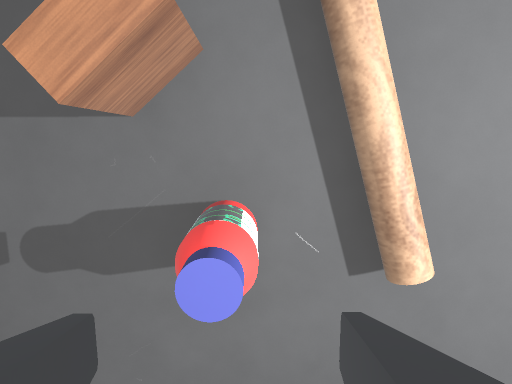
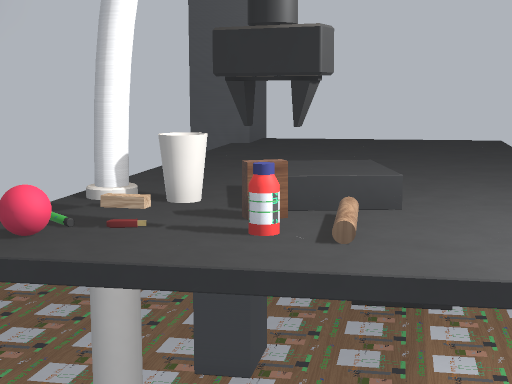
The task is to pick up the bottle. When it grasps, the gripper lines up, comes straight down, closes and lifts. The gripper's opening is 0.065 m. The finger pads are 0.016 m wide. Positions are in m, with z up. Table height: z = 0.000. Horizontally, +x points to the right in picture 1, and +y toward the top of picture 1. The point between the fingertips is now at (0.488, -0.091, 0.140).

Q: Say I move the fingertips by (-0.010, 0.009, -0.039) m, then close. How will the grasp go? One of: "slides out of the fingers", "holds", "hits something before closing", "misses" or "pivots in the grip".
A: misses

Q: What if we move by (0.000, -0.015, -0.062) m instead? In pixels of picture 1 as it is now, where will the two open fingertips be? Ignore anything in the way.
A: (161, 290) and (305, 289)

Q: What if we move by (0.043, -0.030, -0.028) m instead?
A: (257, 371) and (436, 370)

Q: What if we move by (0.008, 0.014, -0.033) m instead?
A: (158, 249) and (341, 248)
